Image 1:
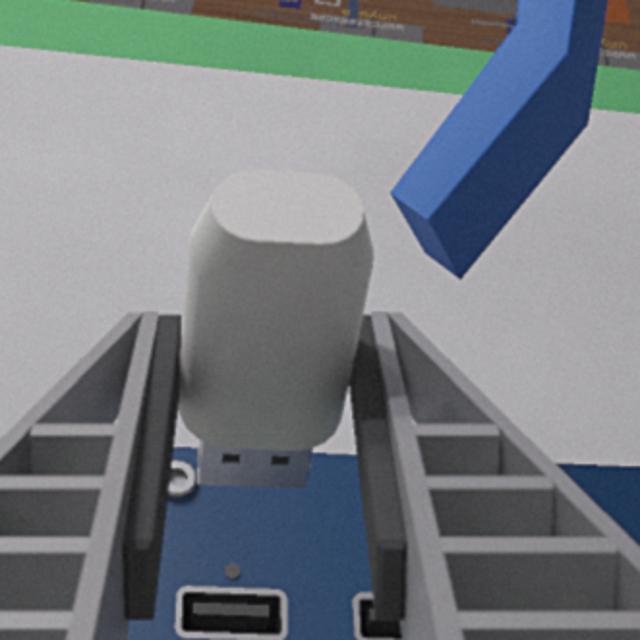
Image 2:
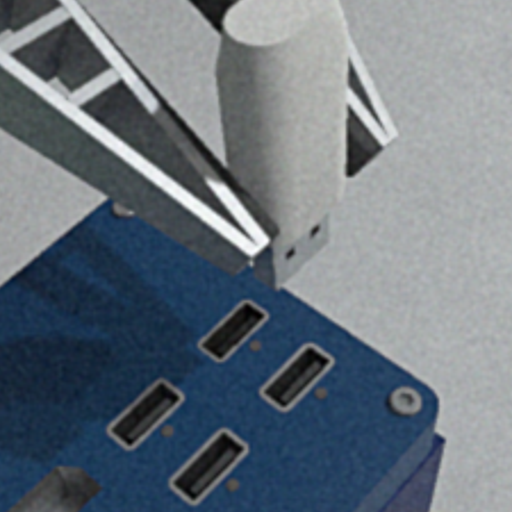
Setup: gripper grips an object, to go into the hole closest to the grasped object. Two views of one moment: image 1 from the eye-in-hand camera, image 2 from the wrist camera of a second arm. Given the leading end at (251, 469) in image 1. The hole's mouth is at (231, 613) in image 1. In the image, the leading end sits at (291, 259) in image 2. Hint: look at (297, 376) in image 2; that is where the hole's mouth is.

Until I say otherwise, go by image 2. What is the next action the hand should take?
It's lined up and straight, so slide it straight in.
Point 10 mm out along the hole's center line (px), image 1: (237, 574)
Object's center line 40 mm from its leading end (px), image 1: (283, 235)
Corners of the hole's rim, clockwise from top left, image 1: (182, 591), (281, 595), (282, 635), (180, 632)
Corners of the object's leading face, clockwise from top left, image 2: (253, 276), (306, 227), (330, 241), (276, 292)
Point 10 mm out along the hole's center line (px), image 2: (295, 346)
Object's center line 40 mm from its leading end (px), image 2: (281, 37)
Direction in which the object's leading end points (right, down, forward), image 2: [0.09, 0.57, 0.82]
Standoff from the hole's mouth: 34 mm
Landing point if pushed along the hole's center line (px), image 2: (297, 376)
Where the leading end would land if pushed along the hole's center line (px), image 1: (231, 613)
